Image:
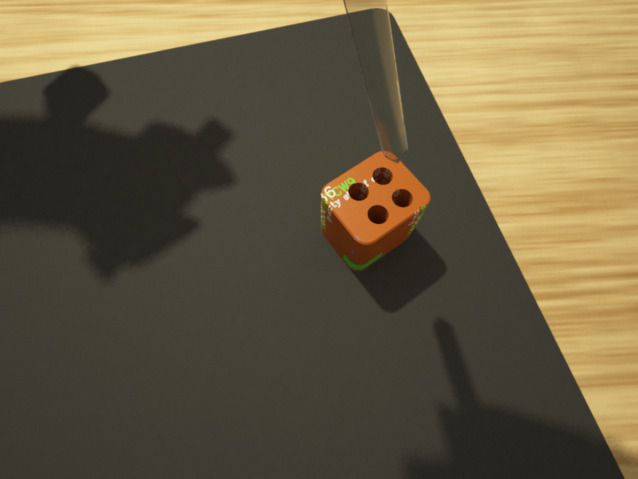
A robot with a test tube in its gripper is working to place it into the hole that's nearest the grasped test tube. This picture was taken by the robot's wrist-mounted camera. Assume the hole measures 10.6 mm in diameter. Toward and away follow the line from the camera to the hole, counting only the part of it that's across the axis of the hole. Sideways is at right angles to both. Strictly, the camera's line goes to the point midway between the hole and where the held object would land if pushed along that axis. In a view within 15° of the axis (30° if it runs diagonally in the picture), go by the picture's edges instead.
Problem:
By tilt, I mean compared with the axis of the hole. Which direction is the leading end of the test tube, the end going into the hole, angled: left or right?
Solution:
right
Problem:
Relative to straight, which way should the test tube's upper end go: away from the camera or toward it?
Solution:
Its upper end should go away from the camera.
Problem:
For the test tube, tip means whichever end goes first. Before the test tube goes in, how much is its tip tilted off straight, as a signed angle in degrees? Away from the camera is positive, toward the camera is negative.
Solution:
+7°
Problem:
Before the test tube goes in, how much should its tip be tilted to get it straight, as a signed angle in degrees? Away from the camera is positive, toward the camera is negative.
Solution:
-7°
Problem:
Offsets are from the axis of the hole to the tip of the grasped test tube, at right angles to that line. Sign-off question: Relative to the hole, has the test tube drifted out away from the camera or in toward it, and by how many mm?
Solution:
Out away from the camera, 4.1 mm
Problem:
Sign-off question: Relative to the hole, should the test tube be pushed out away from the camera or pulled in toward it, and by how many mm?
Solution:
In toward the camera, 4.1 mm
